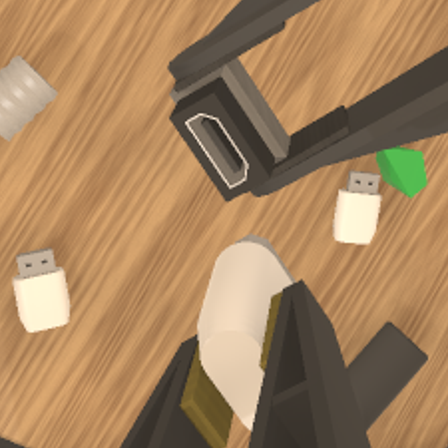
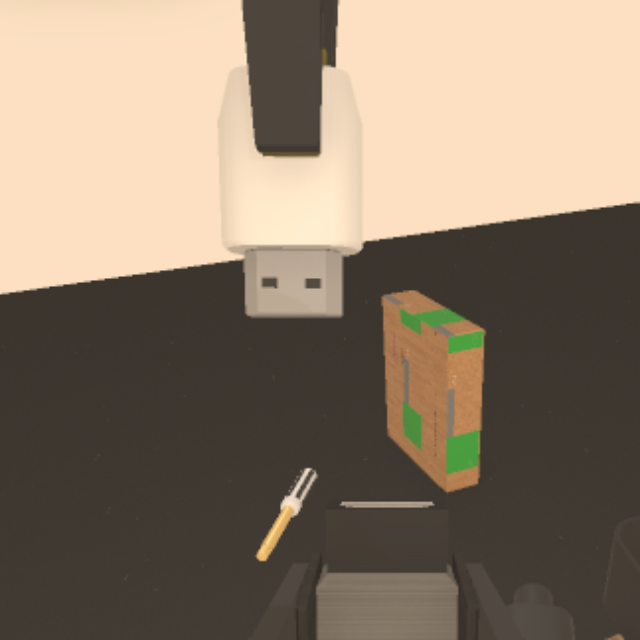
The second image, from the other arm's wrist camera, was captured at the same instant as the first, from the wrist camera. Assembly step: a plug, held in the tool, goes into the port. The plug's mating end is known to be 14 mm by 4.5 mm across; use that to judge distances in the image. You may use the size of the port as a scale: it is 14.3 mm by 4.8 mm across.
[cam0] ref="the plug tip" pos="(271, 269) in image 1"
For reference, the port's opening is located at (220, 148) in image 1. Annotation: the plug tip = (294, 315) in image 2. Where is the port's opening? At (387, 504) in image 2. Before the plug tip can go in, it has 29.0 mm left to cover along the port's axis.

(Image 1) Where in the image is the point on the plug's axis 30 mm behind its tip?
(251, 376)

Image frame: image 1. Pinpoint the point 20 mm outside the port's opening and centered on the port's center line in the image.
(204, 193)

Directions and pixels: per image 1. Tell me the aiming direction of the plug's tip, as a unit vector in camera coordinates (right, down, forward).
[0.00, -0.32, 0.95]

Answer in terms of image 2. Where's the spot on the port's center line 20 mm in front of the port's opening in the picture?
(387, 378)

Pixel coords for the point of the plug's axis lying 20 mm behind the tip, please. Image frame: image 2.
(291, 169)

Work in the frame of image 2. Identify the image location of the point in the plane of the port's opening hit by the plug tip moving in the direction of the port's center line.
(298, 510)

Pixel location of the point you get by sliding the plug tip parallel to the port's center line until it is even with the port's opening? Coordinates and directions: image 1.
(285, 195)

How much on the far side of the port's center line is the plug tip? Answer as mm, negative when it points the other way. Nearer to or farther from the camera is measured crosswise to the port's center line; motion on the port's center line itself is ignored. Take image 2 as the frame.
-4

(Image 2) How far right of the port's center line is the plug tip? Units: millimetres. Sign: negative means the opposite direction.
-14

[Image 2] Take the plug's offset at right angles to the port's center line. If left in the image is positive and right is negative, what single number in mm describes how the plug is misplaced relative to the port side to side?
+14 mm
